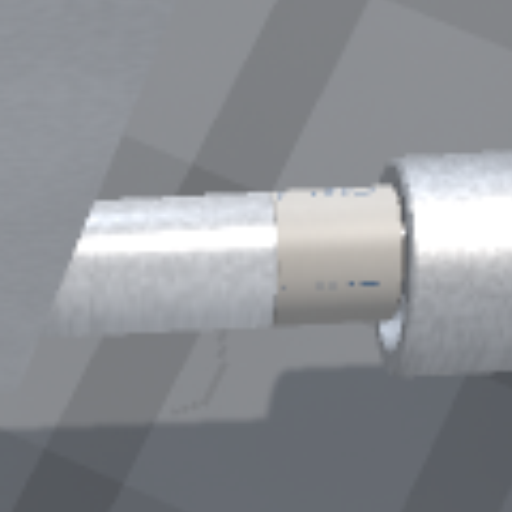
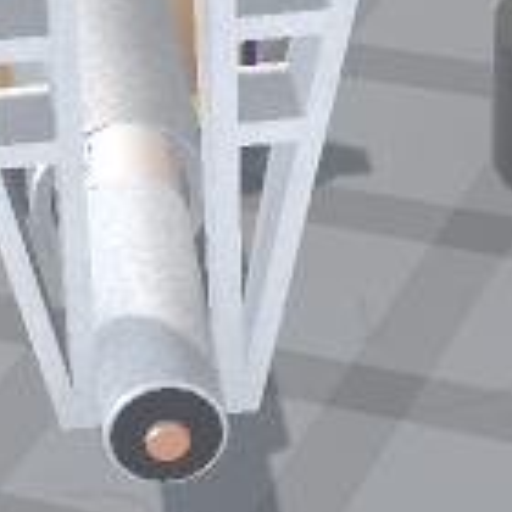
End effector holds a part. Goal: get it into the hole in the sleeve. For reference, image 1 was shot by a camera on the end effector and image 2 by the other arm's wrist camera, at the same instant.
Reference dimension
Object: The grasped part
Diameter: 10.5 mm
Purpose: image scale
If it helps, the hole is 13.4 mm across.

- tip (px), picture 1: (394, 253)
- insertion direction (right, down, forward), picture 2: [-0.08, -0.58, 0.81]
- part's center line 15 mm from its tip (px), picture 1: (207, 263)
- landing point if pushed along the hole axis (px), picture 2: (124, 168)
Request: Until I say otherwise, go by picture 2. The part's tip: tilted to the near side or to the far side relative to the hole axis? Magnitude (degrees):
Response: 1° to the near side
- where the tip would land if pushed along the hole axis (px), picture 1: (397, 253)
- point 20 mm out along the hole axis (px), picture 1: (146, 282)
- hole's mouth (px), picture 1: (389, 269)
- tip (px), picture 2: (124, 169)
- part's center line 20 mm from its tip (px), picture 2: (142, 282)
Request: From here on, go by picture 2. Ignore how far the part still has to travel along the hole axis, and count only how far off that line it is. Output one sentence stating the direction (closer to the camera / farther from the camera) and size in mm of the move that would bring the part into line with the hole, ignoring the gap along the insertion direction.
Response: Move it 3.5 mm farther from the camera.
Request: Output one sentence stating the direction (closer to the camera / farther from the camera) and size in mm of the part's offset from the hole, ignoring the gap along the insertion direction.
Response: The part is 3.5 mm closer to the camera.
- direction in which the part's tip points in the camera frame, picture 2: [-0.07, -0.59, 0.80]
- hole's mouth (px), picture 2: (120, 201)
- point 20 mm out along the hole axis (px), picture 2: (141, 312)
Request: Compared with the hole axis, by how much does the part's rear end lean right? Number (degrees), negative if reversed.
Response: -1
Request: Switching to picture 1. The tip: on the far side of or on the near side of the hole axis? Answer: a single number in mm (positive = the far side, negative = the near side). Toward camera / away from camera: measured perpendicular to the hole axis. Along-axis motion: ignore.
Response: -3.4
